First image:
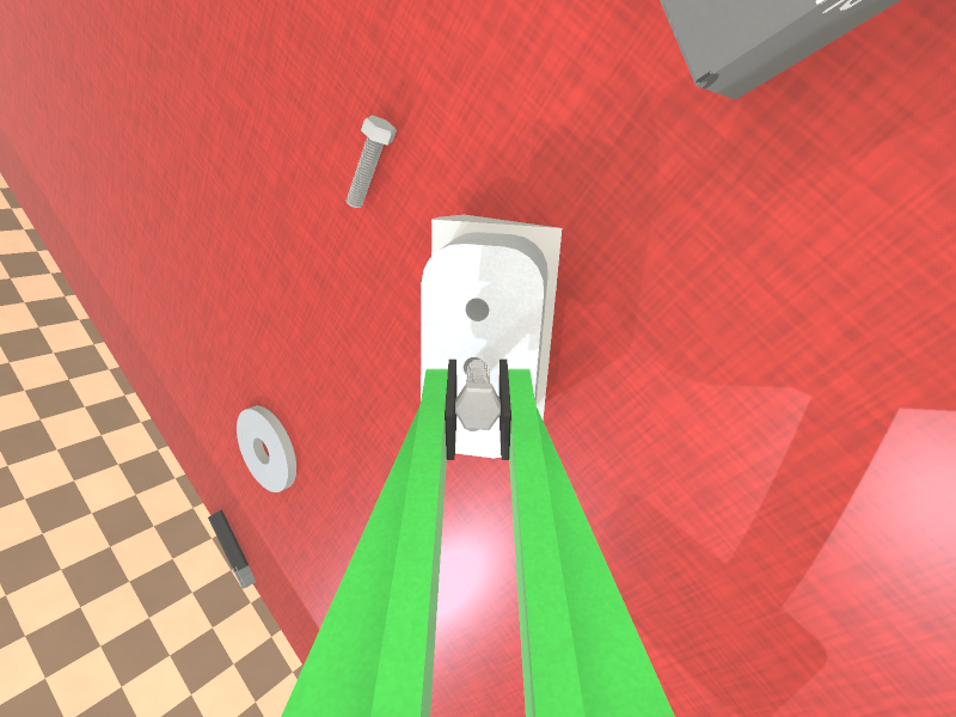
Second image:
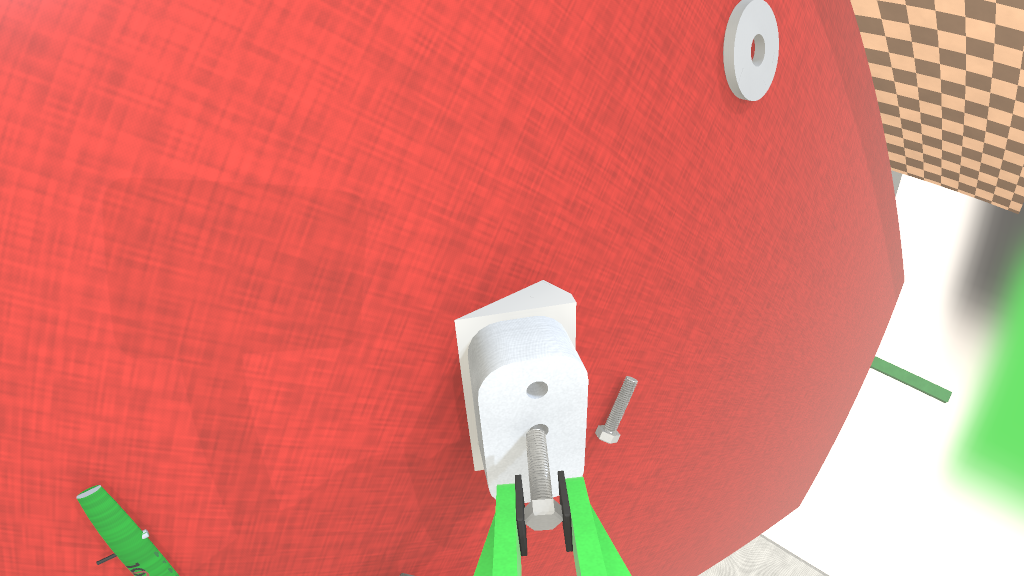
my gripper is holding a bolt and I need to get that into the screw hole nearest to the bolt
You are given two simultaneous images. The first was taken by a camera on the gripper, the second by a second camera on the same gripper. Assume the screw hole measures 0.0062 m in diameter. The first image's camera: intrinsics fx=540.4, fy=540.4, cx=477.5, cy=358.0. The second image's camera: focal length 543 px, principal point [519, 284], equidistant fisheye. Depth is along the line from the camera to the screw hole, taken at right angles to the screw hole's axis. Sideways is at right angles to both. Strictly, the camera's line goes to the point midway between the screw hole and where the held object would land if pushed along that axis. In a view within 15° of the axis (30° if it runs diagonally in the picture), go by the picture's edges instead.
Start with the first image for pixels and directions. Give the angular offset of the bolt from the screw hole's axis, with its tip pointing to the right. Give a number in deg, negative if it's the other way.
-7
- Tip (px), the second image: [535, 434]
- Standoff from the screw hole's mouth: 1.0 mm
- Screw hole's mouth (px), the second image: [538, 431]
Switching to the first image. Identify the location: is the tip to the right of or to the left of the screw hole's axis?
Right
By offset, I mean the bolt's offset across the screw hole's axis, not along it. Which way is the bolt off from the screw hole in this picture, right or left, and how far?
Right, 1.0 mm
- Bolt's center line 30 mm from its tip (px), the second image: [543, 522]
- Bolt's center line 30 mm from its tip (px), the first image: [478, 410]
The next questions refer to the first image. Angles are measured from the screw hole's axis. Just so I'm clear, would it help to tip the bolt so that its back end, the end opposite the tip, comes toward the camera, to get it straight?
No
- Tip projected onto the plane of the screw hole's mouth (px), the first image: [478, 368]
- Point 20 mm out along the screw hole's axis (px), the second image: [556, 481]
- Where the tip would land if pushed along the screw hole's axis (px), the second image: [534, 432]
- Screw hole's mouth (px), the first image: [474, 368]
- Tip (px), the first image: [478, 369]
